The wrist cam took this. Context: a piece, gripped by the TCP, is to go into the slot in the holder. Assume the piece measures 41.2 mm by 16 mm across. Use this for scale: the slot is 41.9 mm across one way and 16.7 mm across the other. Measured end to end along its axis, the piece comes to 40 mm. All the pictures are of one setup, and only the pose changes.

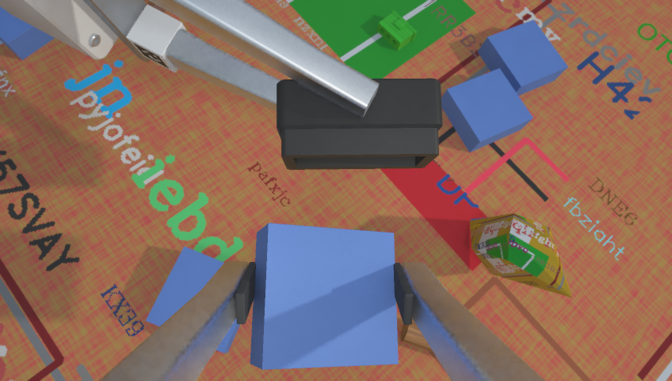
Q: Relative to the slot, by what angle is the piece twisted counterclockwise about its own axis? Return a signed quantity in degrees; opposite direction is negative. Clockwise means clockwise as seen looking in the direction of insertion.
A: -21
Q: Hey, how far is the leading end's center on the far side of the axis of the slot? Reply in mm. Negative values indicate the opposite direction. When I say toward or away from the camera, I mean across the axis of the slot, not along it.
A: -2.2

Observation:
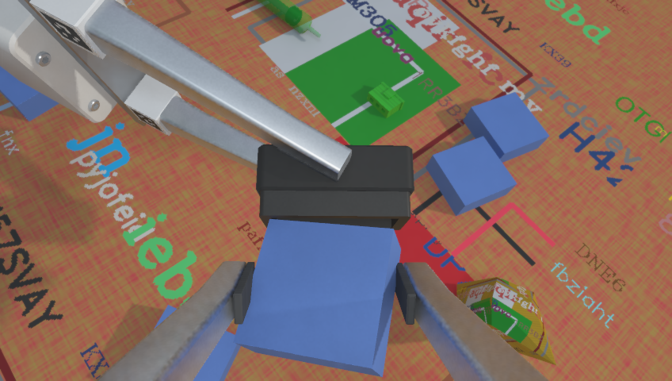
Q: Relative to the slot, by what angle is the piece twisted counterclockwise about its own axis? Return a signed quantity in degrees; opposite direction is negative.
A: 18
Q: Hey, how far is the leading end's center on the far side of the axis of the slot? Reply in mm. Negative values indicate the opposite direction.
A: -6.8

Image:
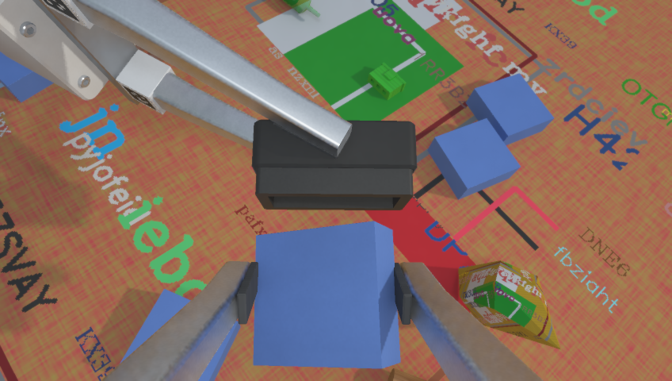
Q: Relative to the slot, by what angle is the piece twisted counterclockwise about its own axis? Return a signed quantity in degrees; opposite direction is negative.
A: 27
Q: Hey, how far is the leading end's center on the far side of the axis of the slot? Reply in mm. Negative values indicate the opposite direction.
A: -2.1

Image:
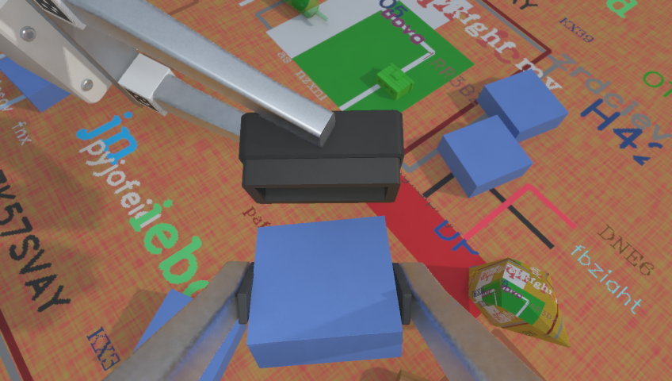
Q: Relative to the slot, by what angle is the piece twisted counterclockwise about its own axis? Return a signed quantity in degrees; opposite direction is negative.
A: 2
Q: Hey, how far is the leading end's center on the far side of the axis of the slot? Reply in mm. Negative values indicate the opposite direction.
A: 6.1

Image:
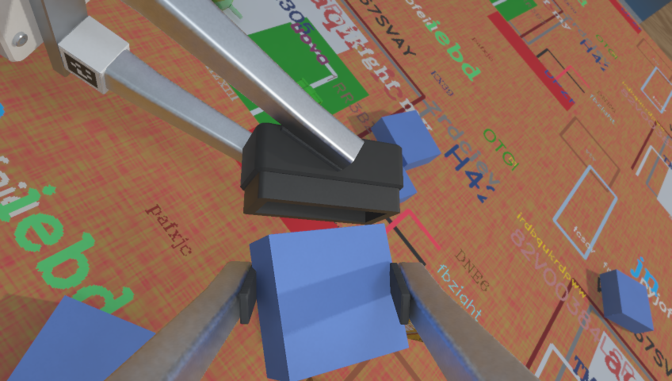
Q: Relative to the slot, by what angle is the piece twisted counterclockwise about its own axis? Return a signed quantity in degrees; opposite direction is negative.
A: -7
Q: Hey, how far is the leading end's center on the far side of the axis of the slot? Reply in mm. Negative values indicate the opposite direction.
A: -7.0

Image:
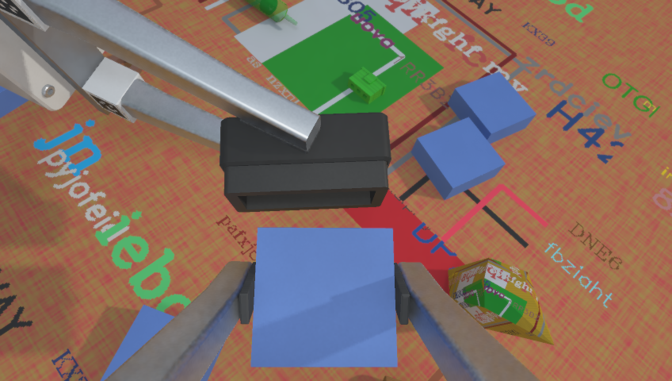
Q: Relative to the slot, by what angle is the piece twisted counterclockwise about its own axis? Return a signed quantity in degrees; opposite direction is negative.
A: 0
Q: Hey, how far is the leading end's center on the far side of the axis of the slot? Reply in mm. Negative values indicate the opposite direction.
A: 3.6

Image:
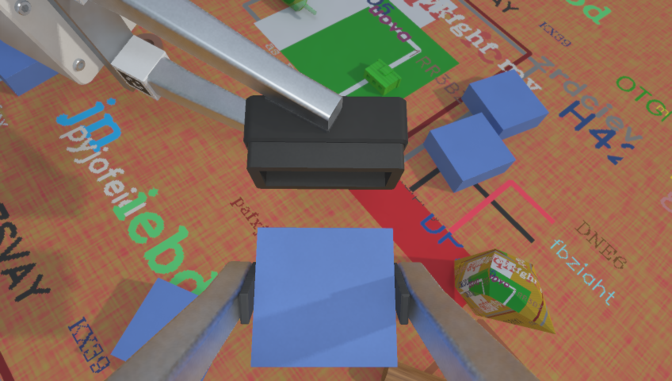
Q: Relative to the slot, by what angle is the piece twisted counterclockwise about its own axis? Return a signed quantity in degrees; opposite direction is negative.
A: 0
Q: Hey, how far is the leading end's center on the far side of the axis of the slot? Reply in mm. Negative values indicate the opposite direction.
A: 0.0
